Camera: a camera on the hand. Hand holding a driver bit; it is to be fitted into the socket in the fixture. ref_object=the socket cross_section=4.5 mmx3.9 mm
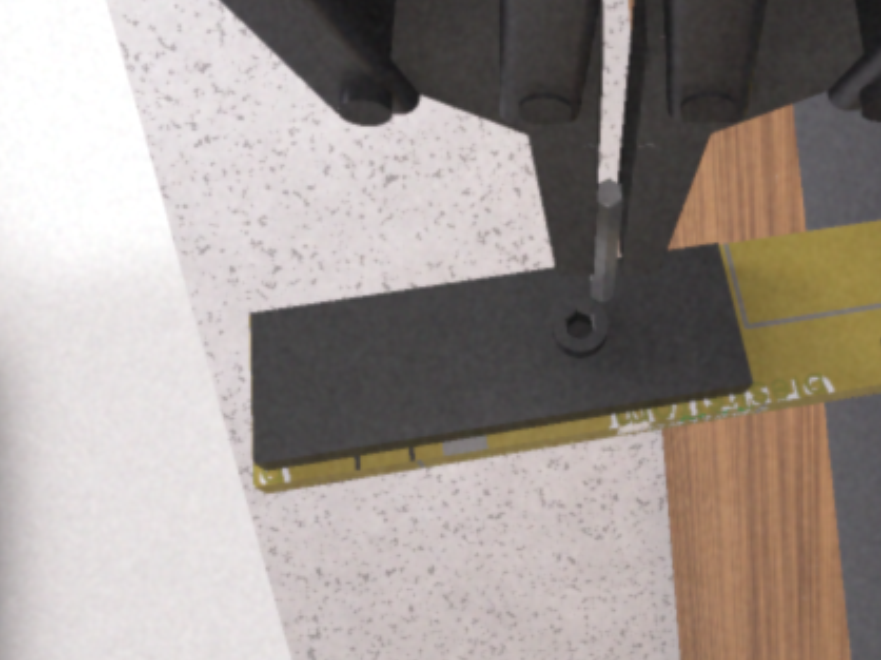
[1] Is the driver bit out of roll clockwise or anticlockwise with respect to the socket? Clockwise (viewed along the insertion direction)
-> clockwise

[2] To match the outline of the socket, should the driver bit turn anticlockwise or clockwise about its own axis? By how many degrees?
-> 9° anticlockwise

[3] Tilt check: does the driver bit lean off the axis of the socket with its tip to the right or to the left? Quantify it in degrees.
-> 1° right

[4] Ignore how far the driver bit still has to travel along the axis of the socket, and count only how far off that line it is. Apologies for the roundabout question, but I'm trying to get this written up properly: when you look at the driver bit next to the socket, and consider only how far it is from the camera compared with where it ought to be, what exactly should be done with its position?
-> Move it closer to the camera
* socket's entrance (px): (580,324)
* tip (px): (601,291)
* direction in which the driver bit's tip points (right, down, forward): [0.02, 0.42, 0.91]
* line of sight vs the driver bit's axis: 19°
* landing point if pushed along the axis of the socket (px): (601,294)
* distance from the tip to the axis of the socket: 6.1 mm
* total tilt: 1°
